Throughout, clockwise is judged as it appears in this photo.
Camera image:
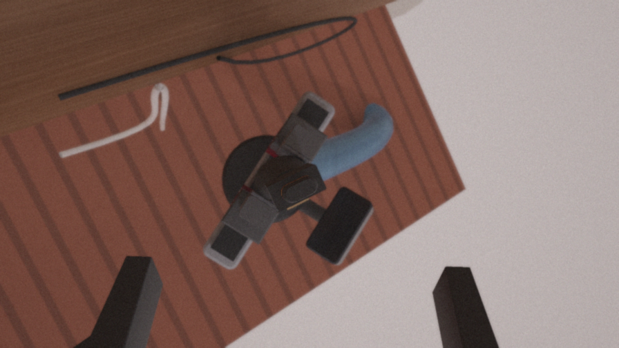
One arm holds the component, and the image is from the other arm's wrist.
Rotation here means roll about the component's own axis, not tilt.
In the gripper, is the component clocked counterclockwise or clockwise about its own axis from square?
clockwise
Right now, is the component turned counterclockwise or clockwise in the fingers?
clockwise
